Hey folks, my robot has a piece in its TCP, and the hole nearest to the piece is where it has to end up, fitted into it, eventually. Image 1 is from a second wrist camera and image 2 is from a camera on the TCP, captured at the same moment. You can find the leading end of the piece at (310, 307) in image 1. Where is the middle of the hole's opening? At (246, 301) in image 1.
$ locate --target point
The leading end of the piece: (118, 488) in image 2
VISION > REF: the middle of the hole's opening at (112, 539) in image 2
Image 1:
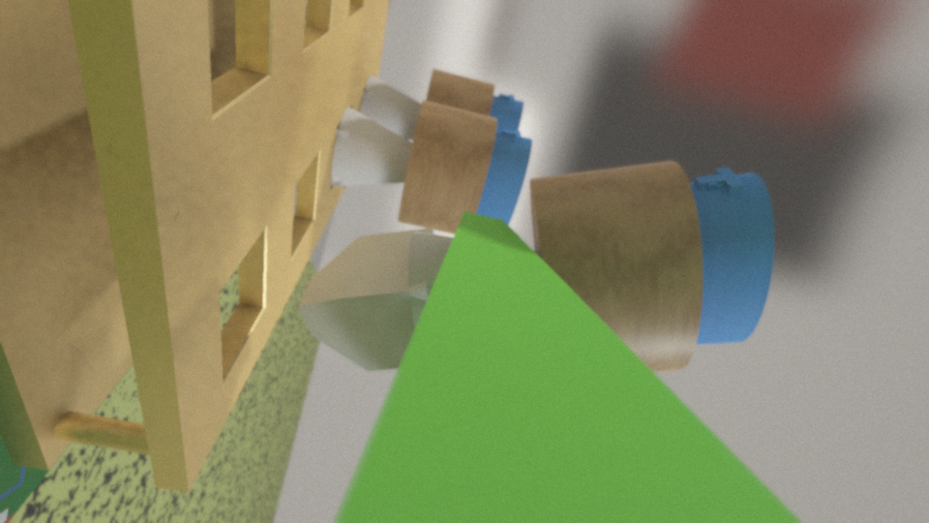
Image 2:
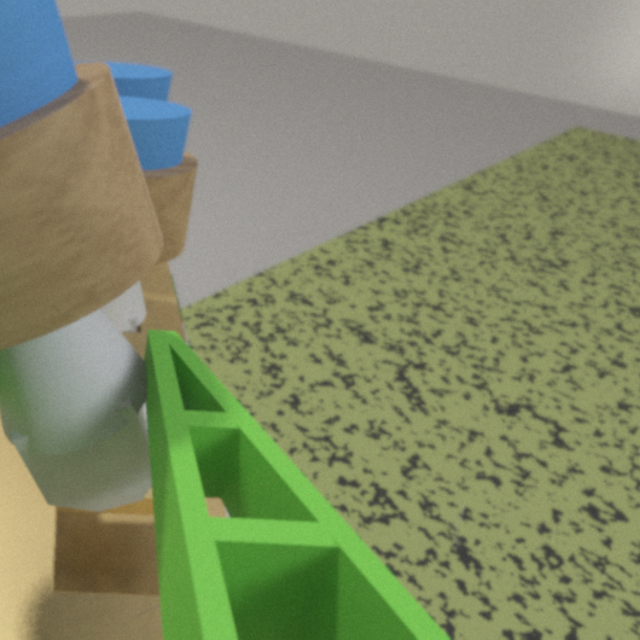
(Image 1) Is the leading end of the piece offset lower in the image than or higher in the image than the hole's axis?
higher
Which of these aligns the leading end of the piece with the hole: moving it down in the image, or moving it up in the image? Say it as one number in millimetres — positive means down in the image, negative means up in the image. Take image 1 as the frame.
1.3
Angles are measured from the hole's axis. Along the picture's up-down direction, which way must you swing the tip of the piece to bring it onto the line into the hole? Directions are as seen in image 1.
Upward
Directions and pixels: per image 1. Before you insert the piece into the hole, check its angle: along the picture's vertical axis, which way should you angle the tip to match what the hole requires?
Up
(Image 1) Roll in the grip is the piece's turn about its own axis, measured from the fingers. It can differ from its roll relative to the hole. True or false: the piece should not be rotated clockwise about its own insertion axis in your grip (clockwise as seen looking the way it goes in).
False
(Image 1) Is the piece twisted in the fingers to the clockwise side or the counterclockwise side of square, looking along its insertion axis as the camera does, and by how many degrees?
the counterclockwise side, 4.0 degrees
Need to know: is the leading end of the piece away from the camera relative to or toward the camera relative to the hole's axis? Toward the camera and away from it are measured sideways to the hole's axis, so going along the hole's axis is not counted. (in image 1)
away
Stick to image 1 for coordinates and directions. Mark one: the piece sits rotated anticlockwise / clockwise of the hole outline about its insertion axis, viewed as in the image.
anticlockwise
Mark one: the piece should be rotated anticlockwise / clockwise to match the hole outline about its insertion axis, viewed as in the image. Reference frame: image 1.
clockwise
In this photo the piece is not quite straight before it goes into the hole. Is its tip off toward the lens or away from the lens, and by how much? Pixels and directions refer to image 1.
Away from the lens, 15.6°
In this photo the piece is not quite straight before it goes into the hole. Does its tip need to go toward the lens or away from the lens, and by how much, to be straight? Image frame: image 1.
Toward the lens, 15.6°
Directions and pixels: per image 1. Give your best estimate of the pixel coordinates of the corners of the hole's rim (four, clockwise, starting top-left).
(266, 227), (264, 307), (223, 380), (220, 292)
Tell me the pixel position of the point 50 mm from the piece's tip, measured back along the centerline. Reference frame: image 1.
(555, 282)
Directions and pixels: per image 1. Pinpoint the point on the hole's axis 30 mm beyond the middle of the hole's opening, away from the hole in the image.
(394, 331)
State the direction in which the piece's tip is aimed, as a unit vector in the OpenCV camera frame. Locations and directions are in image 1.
[-0.99, 0.11, 0.11]
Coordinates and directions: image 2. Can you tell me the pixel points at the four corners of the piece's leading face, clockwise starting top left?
(95, 477), (136, 466), (141, 500), (99, 511)
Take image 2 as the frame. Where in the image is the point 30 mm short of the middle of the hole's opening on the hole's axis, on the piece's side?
(126, 426)
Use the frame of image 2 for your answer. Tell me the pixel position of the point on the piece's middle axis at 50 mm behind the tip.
(14, 268)
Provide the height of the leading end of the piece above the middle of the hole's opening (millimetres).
12.3 mm
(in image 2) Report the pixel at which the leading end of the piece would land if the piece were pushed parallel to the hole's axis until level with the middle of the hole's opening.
(112, 530)
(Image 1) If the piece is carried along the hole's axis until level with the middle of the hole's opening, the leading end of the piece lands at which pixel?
(250, 295)
